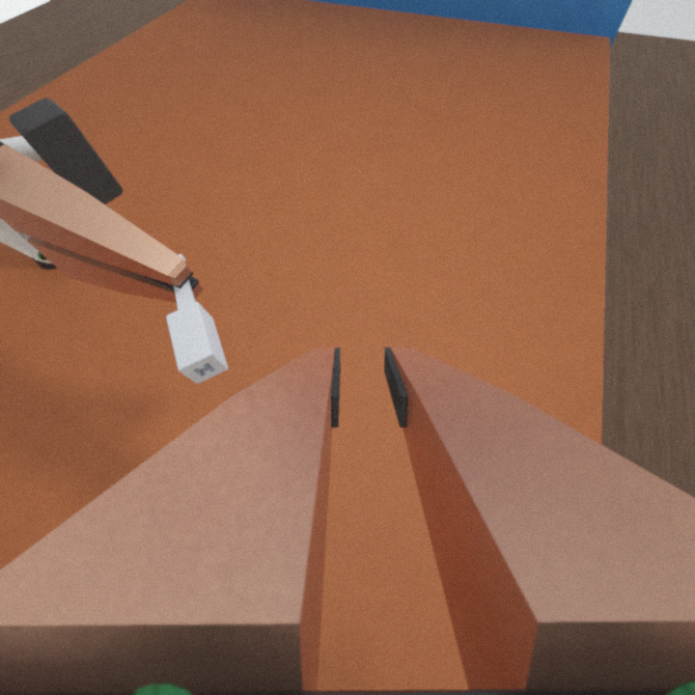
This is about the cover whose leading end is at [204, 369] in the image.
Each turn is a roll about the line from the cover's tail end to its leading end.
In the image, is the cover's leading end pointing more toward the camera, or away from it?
Toward
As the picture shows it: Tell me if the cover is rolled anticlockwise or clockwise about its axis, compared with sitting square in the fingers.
Anticlockwise
